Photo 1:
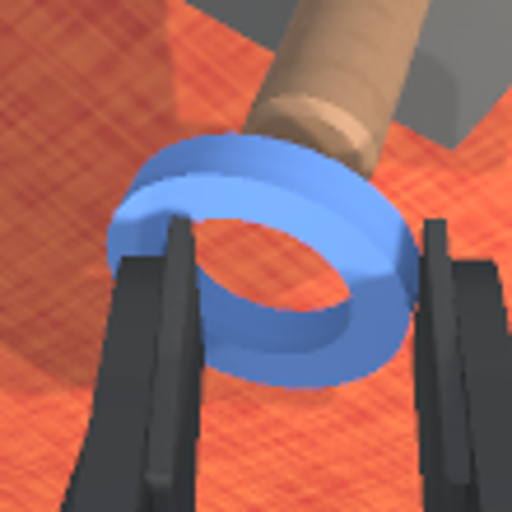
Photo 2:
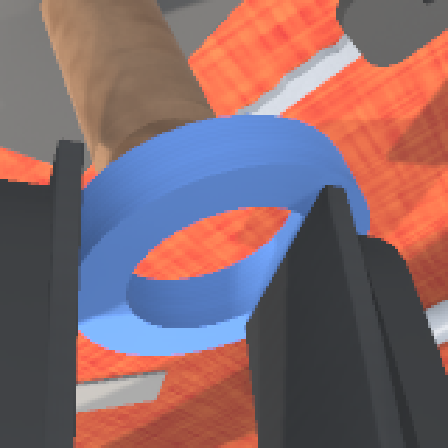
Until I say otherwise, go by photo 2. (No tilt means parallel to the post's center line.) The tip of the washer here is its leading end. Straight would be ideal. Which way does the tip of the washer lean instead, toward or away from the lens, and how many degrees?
Toward the lens, 2°
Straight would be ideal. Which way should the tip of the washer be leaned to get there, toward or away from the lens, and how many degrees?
Away from the lens, 2°
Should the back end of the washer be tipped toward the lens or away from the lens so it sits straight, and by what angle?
Toward the lens, 2°
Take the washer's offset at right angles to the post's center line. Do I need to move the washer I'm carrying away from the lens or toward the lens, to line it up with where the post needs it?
I need to move it away from the lens.
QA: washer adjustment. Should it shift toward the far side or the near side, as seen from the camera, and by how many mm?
Far side, 1.5 mm
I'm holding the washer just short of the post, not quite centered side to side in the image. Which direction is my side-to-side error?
Rightward.
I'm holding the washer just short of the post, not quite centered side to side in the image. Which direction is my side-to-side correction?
Leftward.
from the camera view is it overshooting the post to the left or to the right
to the right
